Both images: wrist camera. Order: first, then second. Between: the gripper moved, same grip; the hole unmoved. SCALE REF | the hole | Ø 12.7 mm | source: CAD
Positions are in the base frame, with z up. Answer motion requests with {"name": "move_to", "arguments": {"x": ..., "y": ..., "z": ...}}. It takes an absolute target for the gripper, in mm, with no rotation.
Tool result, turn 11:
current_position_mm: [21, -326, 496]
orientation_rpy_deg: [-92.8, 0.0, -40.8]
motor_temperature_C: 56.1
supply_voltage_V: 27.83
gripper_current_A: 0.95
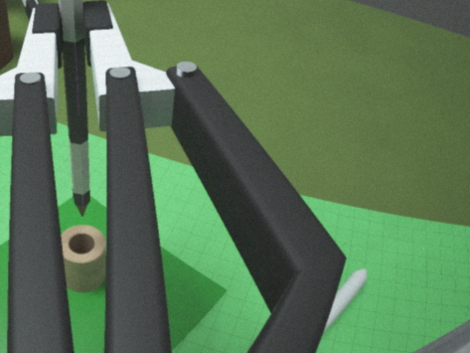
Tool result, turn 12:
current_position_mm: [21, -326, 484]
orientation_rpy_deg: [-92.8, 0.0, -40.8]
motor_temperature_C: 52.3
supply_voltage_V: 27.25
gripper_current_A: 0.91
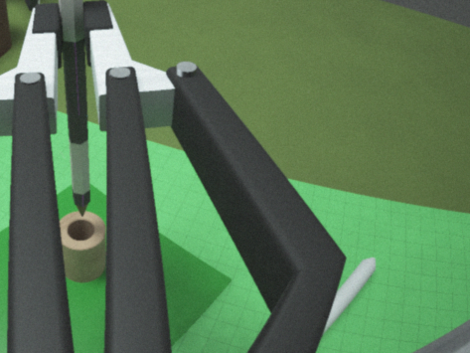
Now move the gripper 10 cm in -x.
{"name": "move_to", "arguments": {"x": -79, "y": -326, "z": 484}}
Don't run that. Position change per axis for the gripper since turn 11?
[0, 0, -12]
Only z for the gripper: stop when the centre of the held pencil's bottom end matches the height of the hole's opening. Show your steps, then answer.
Now at [21, -326, 484]
Move by [0, 0, -11]
x: 21 + 0 = 21
y: -326 + 0 = -326
z: 484 - 11 = 473
Answer: {"name": "move_to", "arguments": {"x": 21, "y": -326, "z": 473}}
